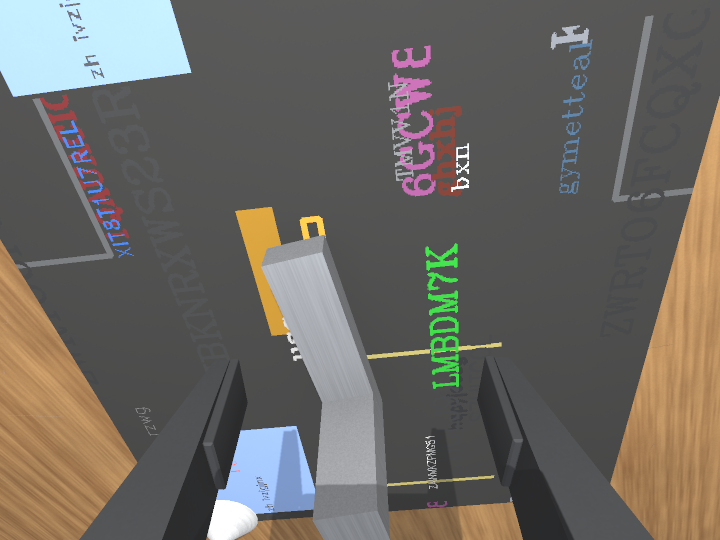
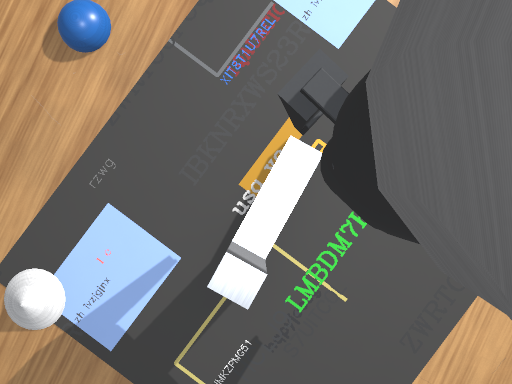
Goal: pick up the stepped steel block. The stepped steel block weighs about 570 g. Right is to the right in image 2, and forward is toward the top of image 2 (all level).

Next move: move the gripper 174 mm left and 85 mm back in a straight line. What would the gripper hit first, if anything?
Nothing
